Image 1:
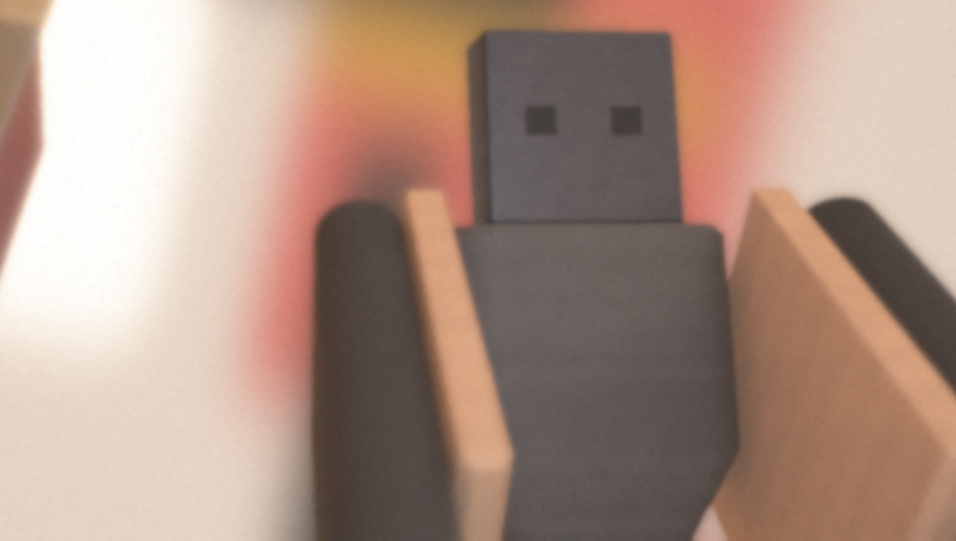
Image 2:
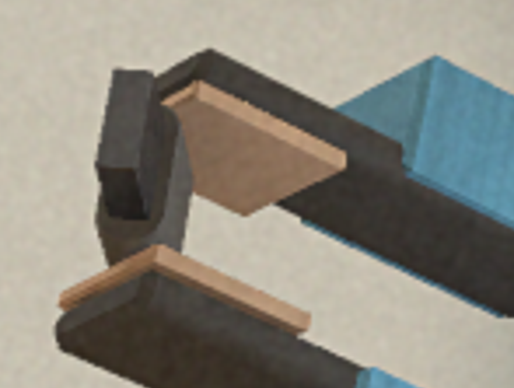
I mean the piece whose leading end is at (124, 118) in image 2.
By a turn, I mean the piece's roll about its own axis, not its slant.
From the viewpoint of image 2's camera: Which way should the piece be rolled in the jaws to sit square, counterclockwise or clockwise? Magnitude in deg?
4° clockwise
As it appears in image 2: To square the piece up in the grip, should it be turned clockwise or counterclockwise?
clockwise
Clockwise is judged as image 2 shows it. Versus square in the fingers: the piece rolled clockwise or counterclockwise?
counterclockwise
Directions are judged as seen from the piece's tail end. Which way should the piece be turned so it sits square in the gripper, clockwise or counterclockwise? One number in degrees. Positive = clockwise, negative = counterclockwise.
-4
